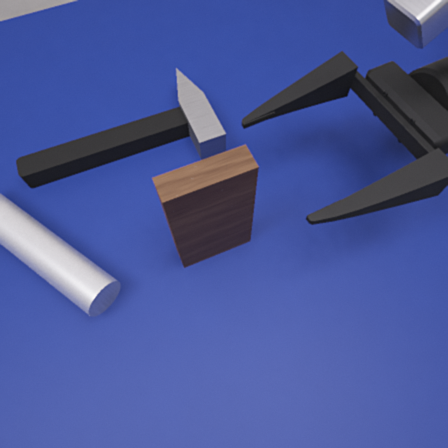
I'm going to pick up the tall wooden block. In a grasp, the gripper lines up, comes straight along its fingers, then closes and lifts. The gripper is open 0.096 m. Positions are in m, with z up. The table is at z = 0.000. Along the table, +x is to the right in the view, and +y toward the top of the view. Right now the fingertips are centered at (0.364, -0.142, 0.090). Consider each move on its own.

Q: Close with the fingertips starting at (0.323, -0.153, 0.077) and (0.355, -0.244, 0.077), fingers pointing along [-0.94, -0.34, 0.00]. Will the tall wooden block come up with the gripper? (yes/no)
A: no

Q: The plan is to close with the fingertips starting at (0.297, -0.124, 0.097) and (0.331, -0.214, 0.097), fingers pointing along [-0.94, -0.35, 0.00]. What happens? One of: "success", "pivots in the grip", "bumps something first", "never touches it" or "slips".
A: success

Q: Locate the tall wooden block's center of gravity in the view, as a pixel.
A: (210, 215)

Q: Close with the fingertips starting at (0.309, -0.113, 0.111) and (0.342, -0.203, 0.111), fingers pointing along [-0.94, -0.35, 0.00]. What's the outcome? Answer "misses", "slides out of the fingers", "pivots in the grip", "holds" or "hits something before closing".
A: holds

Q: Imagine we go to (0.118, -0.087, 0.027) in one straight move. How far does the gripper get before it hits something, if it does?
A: About 0.060 m

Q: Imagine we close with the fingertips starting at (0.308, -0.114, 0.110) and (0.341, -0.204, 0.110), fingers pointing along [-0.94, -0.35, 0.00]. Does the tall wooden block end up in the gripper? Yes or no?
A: Yes

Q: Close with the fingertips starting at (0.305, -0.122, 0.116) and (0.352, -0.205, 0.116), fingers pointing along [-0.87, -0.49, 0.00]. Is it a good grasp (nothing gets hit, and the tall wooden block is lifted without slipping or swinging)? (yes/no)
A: yes

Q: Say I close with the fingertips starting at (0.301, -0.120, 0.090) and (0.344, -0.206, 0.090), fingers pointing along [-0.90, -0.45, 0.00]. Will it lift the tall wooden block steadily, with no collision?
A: Yes.

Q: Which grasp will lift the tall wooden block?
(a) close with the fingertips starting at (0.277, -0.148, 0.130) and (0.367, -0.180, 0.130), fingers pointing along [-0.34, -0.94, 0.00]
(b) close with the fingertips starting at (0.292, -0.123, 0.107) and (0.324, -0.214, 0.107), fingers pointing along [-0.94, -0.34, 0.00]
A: (b)
